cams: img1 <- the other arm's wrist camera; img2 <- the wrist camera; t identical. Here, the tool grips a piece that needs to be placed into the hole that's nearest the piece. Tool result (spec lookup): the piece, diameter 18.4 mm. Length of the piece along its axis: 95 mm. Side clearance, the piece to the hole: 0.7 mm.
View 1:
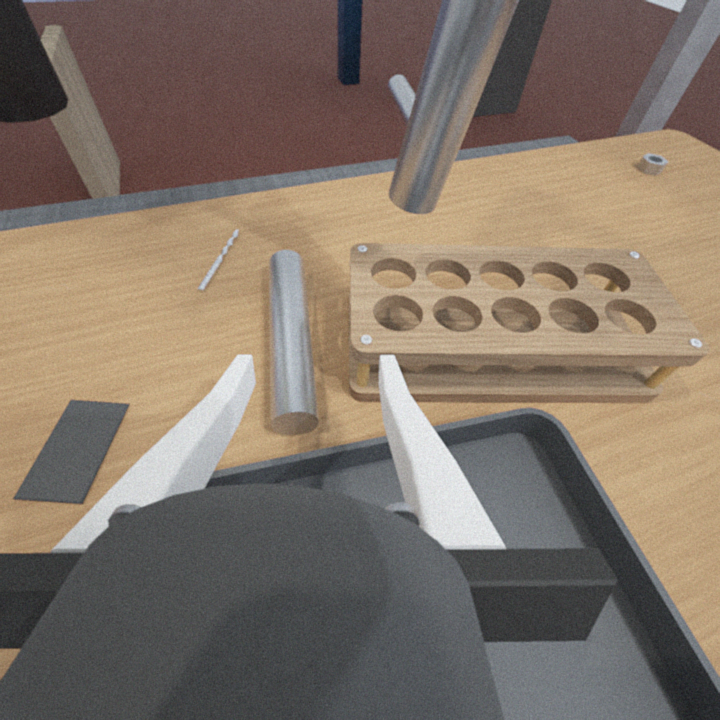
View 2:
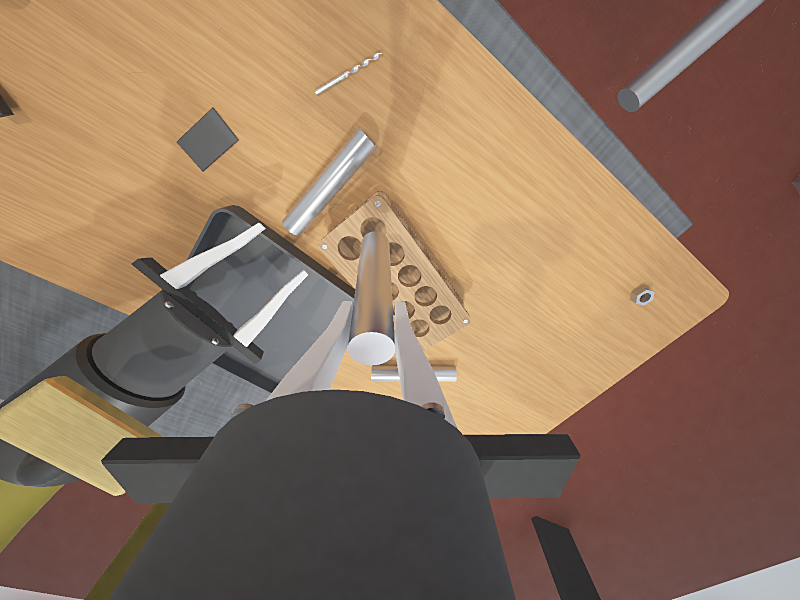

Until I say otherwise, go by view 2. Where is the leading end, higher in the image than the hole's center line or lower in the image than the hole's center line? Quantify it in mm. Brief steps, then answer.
Leading end at x=375, y=244, hole at x=373, y=230
Gap along the axis ≈ 33.2 mm
Pushed straight in, it lands at x=378, y=232
Its miss has a component of 1.9 px toward the bottom of the picture
Scale that way ≈ 1.31 px/mm
Offset = 1.9 / 1.31 = 1.5 mm
=> lower, 1.5 mm
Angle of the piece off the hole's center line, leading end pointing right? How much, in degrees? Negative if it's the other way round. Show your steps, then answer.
Leading end at x=375, y=244
50 mm back along its center line: x=373, y=285
If it were straight, that would be at x=368, y=272
The difference has a component of 4.8 px right
At about 1.95 px/mm, that's 4.8 / 1.95 = 2.5 mm
Its back end leans asin(2.5 / 50) = 3° that way, so its leading end points left
=> -3
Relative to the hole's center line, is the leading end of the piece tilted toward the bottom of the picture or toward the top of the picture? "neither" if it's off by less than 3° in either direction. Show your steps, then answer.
Leading end at x=375, y=244
50 mm back along its center line: x=373, y=285
If it were straight, that would be at x=368, y=272
The difference has a component of 13.6 px toward the bottom of the picture
At about 1.8 px/mm, that's 13.6 / 1.8 = 7.6 mm
Its back end leans asin(7.6 / 50) = 9° that way, so its leading end points toward the top of the picture
=> up
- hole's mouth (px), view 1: x=393, y=272
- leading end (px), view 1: x=412, y=198
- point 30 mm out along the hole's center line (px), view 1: x=402, y=209
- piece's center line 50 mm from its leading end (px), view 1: x=468, y=33
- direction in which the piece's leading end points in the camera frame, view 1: [-0.19, 0.56, 0.81]
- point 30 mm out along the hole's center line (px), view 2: x=369, y=241
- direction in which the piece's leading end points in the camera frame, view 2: [-0.07, -0.60, 0.79]
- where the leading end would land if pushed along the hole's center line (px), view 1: x=401, y=269
